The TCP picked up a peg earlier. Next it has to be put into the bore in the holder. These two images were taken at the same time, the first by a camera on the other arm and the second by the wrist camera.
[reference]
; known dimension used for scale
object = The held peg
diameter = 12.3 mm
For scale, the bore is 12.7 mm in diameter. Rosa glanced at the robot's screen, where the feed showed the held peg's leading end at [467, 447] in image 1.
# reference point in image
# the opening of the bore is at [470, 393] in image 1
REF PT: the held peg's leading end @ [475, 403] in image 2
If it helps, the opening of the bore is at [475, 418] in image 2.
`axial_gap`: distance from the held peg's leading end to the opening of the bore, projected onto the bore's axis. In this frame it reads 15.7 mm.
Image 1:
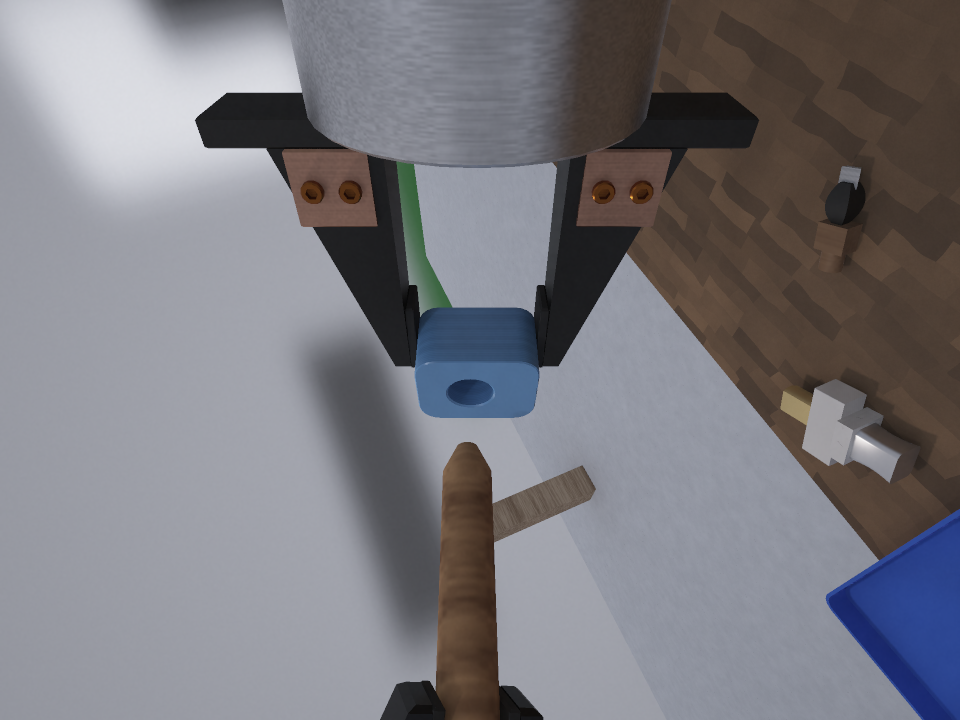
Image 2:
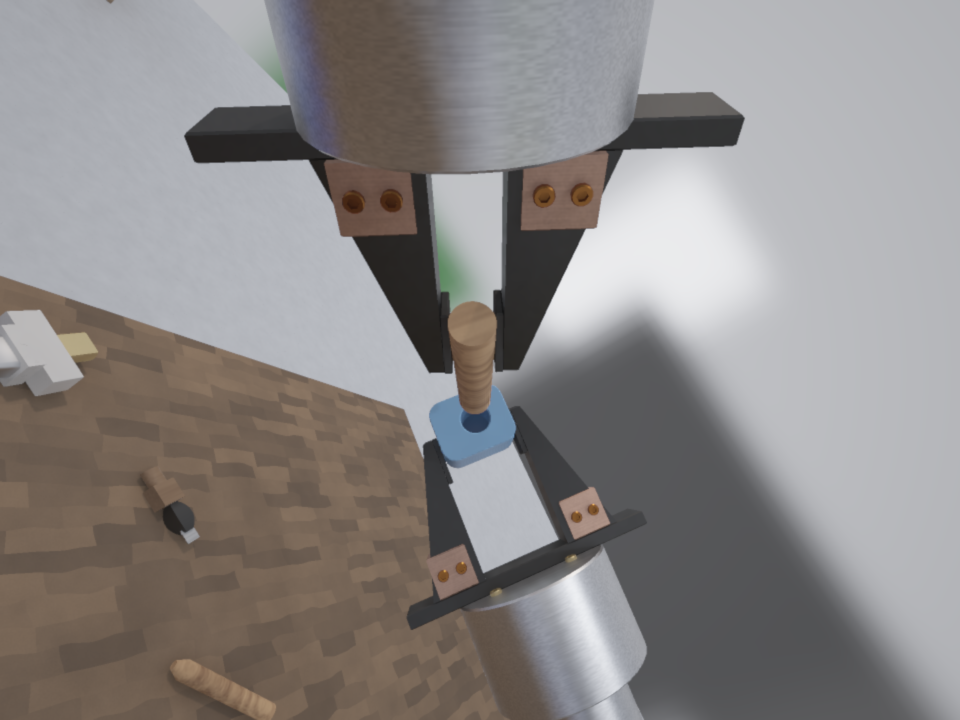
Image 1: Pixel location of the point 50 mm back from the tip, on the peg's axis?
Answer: [467, 667]
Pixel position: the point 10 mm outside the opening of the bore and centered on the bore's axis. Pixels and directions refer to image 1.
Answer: [470, 424]
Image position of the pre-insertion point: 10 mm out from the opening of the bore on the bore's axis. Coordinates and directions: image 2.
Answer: [475, 412]
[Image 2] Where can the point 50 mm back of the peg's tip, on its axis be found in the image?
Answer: [473, 362]
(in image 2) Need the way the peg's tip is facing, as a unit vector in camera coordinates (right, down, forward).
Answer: [0.01, 0.32, 0.95]
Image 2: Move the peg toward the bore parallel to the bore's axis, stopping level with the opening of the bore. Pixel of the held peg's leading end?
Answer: [475, 413]
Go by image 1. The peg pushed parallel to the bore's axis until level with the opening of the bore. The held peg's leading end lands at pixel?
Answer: [467, 397]
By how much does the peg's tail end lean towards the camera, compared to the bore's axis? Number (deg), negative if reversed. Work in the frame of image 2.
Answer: 2
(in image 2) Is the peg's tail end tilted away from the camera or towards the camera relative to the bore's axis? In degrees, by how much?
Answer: towards, 2 deg
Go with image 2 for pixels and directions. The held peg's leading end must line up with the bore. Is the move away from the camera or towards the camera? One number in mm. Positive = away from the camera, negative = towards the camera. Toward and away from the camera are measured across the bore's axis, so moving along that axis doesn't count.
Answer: -2
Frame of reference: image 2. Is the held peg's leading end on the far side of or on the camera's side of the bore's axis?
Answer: far side
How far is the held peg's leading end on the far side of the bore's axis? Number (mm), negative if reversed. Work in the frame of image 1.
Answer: 2
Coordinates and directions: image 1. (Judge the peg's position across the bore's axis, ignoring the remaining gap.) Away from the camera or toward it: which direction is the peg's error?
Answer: Away from the camera.
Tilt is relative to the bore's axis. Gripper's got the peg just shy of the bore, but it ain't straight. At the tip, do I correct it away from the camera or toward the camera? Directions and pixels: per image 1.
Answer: Toward
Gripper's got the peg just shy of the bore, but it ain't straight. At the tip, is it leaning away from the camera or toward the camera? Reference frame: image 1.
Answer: Away
